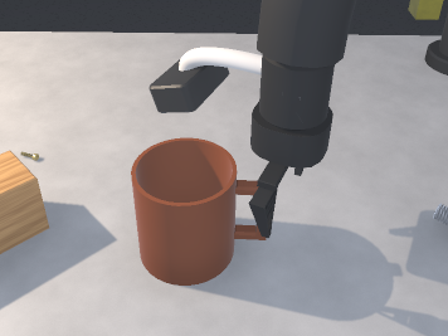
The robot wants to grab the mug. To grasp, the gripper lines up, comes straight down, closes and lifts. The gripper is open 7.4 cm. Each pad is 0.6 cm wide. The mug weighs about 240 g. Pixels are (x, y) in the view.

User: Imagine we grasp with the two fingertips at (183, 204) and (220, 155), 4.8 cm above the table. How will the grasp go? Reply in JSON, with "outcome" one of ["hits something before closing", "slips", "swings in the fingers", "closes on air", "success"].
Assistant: {"outcome": "success"}
